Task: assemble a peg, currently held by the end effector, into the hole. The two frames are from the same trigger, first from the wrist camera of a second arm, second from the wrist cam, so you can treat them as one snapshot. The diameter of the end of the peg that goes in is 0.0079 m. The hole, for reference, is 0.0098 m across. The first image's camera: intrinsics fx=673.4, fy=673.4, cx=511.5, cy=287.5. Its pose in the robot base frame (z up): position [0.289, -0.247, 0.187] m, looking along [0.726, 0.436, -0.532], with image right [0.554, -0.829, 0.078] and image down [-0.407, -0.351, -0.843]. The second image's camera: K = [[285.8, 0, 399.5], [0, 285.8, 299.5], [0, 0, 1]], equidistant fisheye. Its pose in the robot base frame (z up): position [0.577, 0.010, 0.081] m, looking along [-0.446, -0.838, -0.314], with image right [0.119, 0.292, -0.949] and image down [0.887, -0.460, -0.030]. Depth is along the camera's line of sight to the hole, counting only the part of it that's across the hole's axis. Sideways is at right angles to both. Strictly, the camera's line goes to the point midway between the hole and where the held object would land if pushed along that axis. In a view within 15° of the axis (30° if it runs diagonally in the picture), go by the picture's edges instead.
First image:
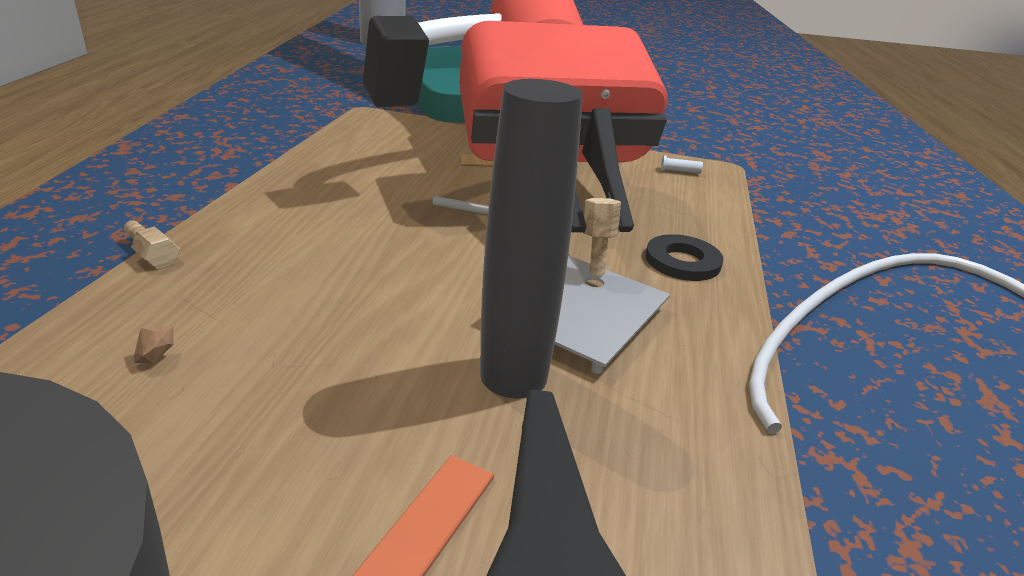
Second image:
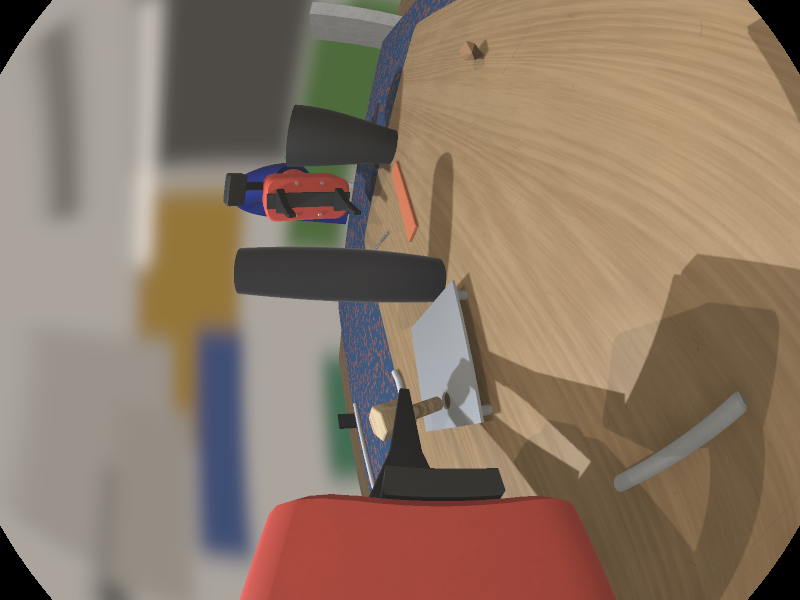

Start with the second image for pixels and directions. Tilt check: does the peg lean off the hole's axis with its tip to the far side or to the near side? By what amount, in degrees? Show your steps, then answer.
If it were straight, the peg would be seen about 65° from end-on
It's seen about 54° from end-on
Its back end leans 65 - 54 = 11° to the near side, so its tip points to the far side
=> far side, 11°
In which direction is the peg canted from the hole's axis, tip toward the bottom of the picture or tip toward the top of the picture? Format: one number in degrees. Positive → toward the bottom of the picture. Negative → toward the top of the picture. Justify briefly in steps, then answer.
Tip at (438, 403)
30 mm back along its center line: (390, 420)
If it were straight, that would be at (383, 408)
The difference has a component of 11.6 px toward the bottom of the picture
At about 2.0 px/mm, that's 11.6 / 2.0 = 5.8 mm
Its back end leans asin(5.8 / 30) = 11° that way, so its tip points toward the top of the picture
=> -11
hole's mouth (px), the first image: (594, 282)
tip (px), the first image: (597, 273)
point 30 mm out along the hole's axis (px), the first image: (603, 229)
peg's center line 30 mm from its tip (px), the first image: (601, 214)
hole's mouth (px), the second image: (446, 400)
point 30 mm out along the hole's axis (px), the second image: (392, 406)
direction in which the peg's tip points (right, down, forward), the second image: [0.83, -0.08, 0.55]
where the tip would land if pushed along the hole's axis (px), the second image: (446, 402)
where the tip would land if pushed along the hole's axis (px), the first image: (595, 281)
